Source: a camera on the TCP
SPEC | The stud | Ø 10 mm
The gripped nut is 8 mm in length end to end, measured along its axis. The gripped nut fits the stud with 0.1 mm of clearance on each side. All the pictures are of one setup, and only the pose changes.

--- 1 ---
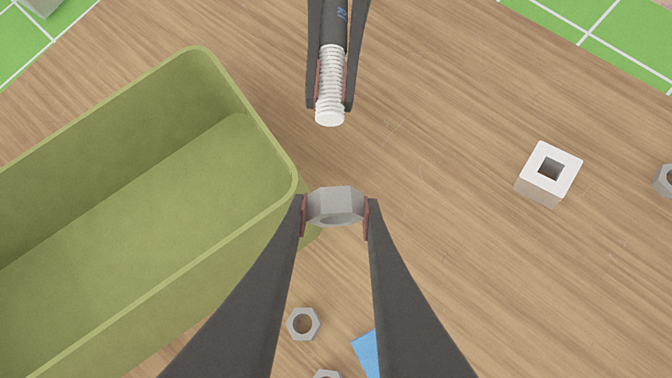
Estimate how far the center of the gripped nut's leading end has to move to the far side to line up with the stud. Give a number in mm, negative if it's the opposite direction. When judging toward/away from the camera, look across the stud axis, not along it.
0
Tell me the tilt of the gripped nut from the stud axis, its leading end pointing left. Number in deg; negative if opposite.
4.9
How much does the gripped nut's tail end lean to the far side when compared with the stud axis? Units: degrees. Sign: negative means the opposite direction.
0.7
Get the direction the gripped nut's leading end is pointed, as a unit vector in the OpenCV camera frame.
[-0.07, -0.95, 0.32]

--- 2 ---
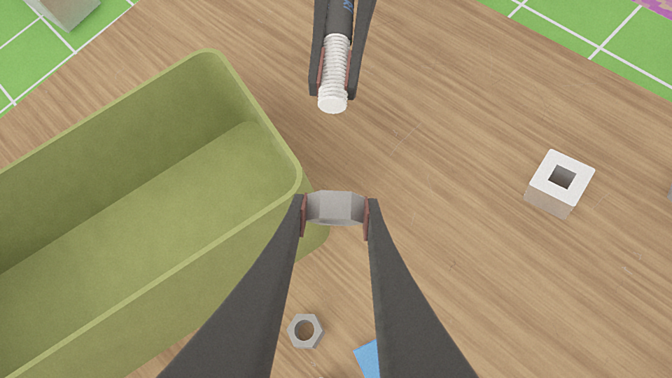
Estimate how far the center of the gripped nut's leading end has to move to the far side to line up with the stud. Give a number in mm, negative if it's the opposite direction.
-3
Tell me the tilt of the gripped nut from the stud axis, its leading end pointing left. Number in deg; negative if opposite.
0.6
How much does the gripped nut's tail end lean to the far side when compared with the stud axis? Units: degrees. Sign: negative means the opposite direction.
12.0
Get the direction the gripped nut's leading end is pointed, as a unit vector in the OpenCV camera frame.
[0.05, -0.98, 0.20]

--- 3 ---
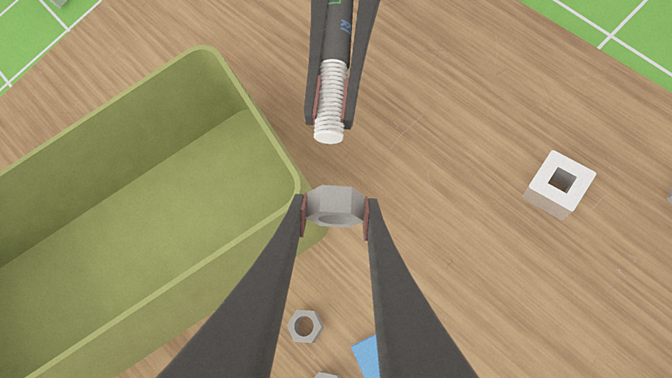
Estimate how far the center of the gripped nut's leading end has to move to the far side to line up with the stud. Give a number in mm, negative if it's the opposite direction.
1
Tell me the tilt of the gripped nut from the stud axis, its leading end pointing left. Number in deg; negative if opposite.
0.2
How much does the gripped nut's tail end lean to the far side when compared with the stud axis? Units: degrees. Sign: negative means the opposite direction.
-3.0
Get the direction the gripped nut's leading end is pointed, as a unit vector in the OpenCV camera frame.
[0.06, -0.94, 0.34]

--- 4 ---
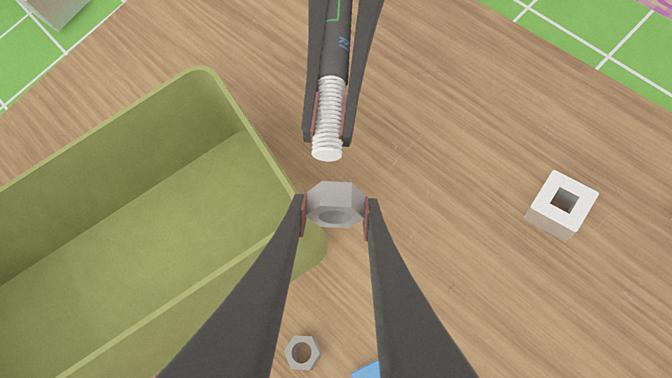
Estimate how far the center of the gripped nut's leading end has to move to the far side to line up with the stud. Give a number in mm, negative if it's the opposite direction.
-3
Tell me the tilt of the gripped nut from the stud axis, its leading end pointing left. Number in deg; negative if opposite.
0.3
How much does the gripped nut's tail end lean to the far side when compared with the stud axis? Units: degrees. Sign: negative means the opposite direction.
-7.4
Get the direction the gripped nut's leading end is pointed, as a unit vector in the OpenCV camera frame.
[0.05, -0.89, 0.46]

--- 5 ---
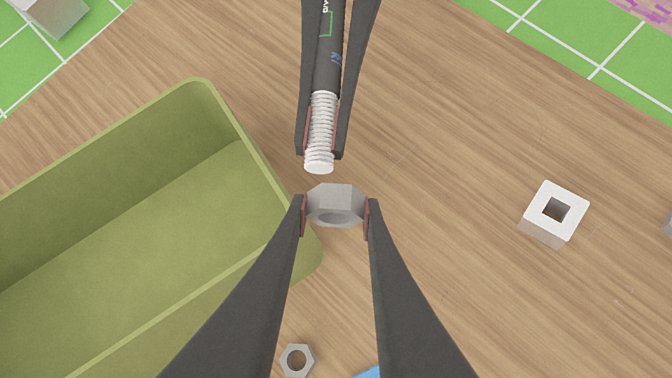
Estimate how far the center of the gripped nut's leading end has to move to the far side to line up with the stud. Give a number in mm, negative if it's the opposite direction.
2
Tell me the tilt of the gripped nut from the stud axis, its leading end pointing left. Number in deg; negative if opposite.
-0.8
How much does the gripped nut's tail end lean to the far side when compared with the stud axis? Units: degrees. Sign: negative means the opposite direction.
-3.6
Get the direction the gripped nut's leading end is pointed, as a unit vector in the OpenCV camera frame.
[0.07, -0.91, 0.40]
